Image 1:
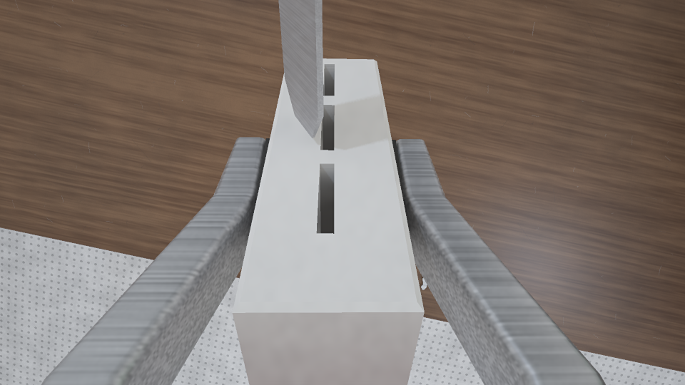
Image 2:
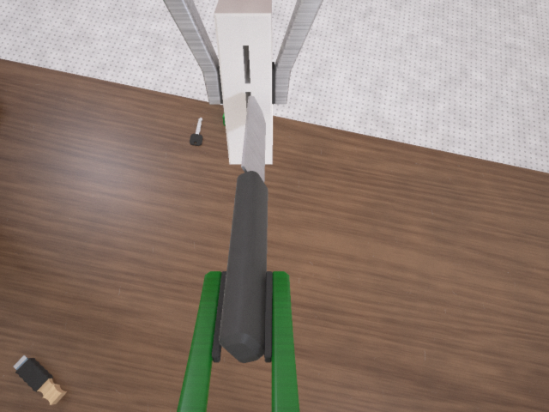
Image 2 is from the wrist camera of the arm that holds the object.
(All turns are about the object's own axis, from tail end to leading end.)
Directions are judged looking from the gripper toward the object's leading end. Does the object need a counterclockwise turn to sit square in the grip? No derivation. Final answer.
no
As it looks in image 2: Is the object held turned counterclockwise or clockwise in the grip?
counterclockwise
